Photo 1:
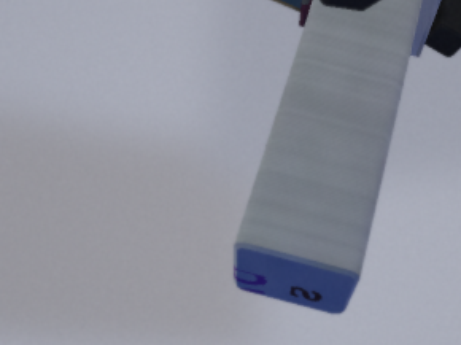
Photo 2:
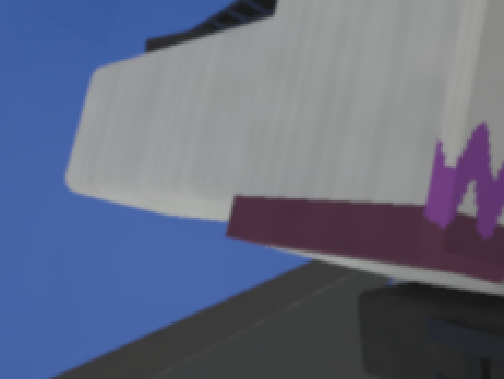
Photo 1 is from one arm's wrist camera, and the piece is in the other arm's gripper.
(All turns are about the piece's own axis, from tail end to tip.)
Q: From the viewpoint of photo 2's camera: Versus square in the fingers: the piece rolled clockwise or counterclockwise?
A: clockwise
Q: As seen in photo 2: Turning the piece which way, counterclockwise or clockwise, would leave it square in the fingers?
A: counterclockwise
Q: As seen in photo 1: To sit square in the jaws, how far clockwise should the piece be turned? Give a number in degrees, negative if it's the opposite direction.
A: 19
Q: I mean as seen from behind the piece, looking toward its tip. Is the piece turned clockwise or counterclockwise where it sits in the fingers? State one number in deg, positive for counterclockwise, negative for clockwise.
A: -19
